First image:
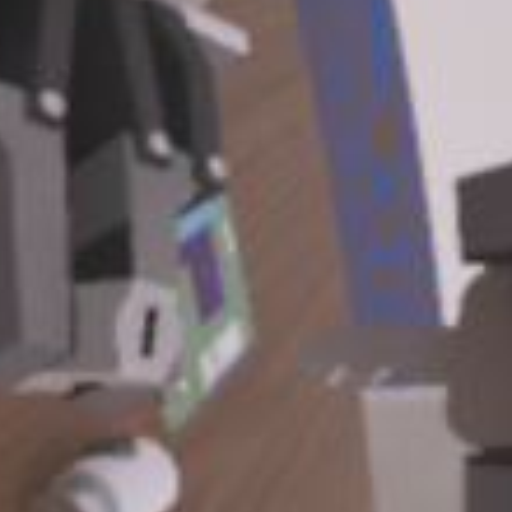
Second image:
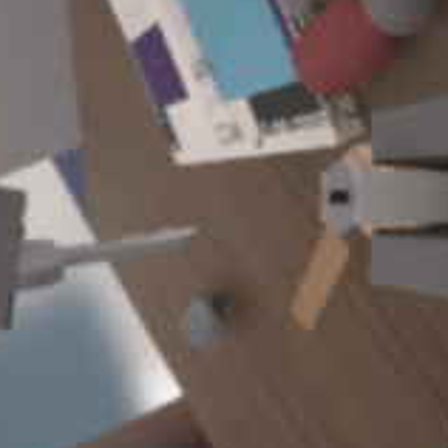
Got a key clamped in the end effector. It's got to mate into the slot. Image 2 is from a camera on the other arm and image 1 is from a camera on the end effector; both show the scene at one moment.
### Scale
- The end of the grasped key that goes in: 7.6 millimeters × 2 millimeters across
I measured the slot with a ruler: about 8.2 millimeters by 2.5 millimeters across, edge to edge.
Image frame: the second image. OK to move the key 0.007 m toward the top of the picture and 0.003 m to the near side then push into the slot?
No. Swing the key's tail end 9.3° toward the top of the picture, pivoting on its tip. Twist it 8.1° counterclockwise, as seen from its tail end. Then make that move, and push it straight in.
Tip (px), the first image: (300, 357)
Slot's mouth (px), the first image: (149, 331)
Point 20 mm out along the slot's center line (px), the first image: (237, 327)
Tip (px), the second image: (196, 234)
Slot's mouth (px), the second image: (339, 197)
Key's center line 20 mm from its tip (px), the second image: (85, 253)
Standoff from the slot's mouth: 0.027 m
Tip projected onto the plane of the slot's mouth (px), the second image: (331, 232)
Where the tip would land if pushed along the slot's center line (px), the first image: (178, 359)
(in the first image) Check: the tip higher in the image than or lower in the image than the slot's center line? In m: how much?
0.004 m lower
